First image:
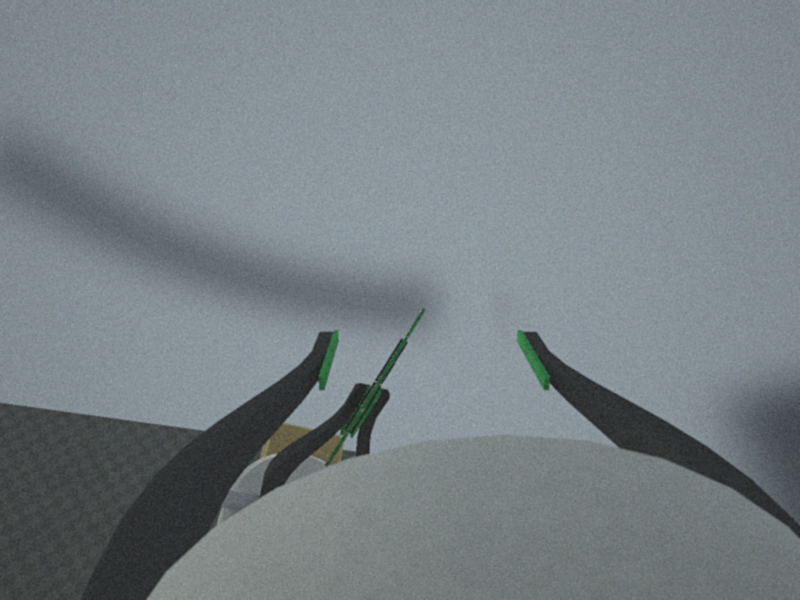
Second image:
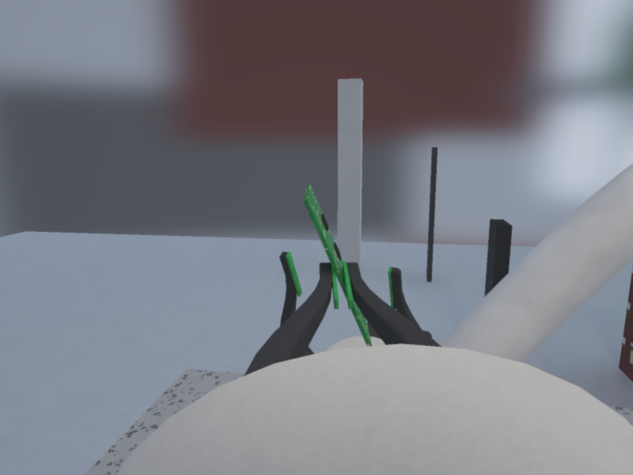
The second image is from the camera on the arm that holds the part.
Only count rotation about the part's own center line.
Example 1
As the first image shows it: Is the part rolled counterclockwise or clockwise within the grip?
clockwise
